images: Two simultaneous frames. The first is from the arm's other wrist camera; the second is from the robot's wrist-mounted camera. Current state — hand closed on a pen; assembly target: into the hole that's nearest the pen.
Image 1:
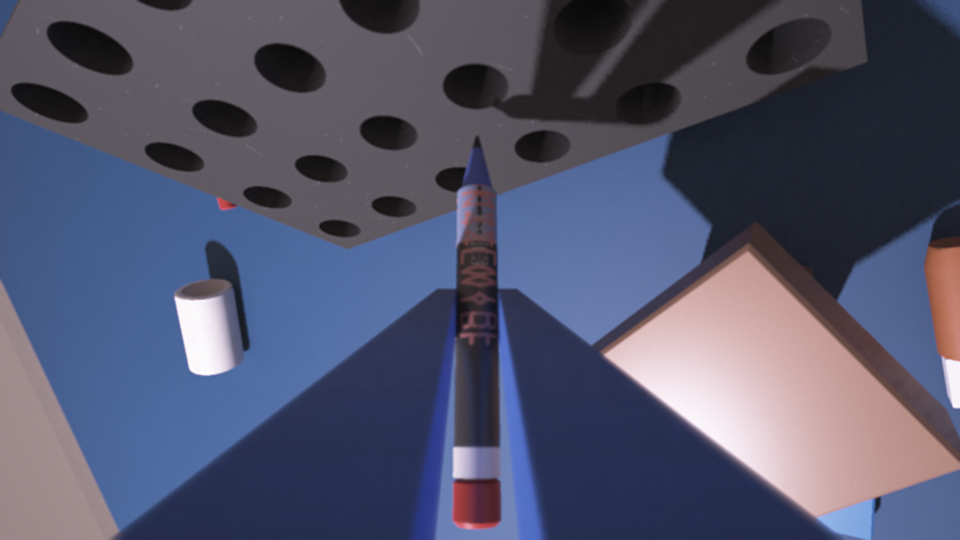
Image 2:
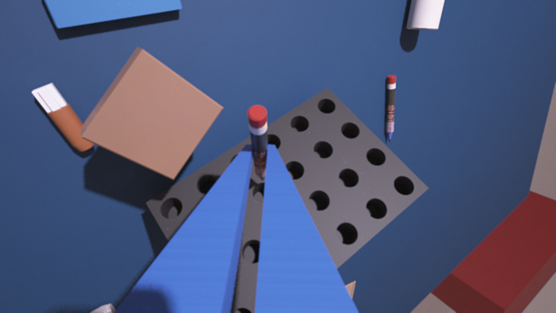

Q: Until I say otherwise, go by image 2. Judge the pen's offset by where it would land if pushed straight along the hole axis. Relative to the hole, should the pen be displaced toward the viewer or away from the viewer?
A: Toward the viewer
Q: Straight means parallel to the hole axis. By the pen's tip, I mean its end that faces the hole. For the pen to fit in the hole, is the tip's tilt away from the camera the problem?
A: No
